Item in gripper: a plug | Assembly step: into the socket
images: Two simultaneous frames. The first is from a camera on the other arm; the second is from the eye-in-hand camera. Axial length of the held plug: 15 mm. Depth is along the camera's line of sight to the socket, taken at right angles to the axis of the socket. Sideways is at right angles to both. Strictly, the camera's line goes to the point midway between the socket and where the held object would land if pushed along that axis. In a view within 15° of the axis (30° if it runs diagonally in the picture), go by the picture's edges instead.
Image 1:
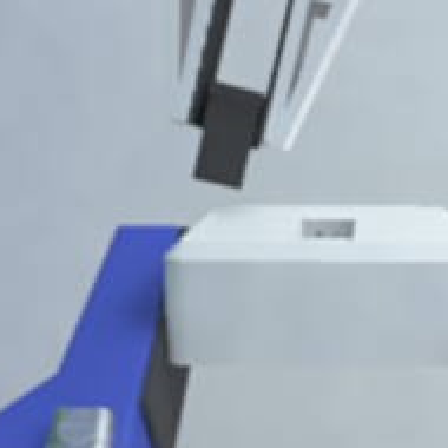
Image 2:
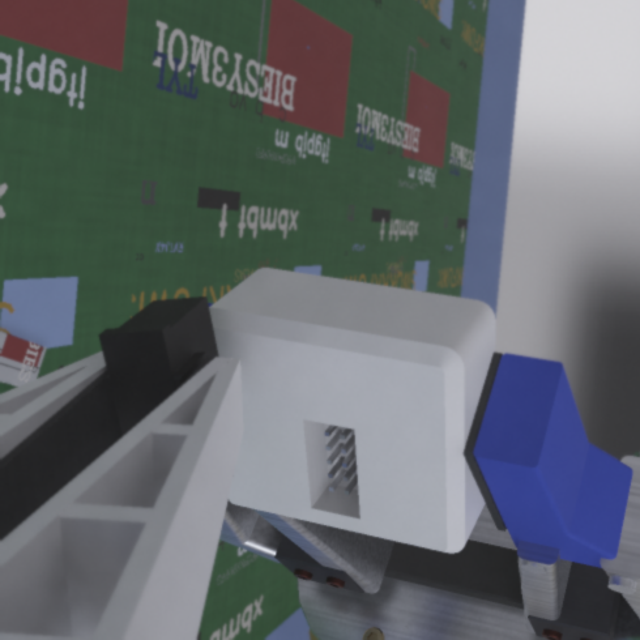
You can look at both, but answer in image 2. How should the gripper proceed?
Tilt the plug's back end 5 degrees left and 15 degrees away from the camera, pivoting on its leading end. Roll it 8 degrees clockwise, as seen from its back end. Move the plug 2.61 cm right and 0.28 cm away from the camera. Then slide it straight in.

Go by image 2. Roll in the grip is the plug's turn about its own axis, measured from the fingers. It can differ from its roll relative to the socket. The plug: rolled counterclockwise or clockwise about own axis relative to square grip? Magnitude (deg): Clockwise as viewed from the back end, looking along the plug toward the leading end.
counterclockwise, 8 degrees

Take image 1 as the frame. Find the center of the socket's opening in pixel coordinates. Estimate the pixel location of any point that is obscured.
(325, 228)

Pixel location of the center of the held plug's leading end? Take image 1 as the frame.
(217, 183)

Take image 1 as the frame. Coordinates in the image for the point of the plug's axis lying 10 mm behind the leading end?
(231, 121)

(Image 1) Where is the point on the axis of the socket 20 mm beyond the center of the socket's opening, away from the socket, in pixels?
(325, 81)

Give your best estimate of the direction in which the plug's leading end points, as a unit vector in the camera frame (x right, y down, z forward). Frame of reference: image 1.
[-0.24, 0.97, 0.08]

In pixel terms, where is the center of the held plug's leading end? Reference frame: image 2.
(192, 350)

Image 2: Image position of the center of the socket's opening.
(332, 470)

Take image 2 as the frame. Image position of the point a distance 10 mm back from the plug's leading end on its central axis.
(161, 380)

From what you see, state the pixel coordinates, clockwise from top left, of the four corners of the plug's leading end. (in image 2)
(154, 299), (207, 295), (228, 399), (176, 403)

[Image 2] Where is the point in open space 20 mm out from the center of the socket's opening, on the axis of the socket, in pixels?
(259, 565)

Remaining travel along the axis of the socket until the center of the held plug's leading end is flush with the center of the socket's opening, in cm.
0.37 cm

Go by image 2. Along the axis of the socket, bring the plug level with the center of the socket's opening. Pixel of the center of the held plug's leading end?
(207, 337)

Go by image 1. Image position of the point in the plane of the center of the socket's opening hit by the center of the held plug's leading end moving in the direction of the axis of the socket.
(218, 207)

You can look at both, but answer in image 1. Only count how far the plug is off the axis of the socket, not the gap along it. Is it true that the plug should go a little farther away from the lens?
No

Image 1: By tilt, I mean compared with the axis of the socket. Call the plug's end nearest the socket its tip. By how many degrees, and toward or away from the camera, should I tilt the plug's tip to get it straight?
7 degrees, away from the camera.

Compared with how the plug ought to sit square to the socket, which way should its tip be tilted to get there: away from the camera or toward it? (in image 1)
Away from the camera
